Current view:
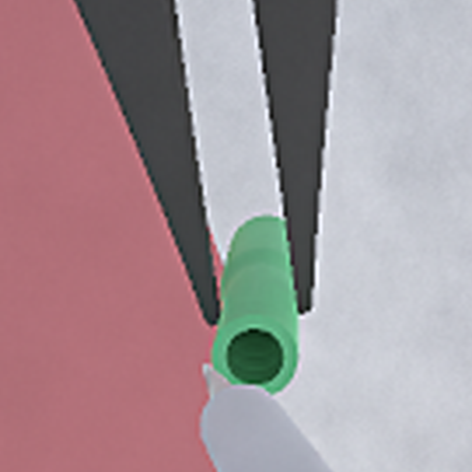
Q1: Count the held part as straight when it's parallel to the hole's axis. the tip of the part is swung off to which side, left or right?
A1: left
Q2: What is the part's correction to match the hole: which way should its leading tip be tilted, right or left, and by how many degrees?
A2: Right, 9 degrees
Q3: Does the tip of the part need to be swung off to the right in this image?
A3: Yes.
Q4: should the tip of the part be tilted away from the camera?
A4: no
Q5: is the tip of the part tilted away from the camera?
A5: yes
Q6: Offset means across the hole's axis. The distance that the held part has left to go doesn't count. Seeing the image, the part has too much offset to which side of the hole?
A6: The left
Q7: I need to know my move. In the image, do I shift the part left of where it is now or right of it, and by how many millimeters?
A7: Right of it, 8 mm
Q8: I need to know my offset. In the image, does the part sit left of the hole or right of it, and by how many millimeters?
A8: Left of it, 8 mm
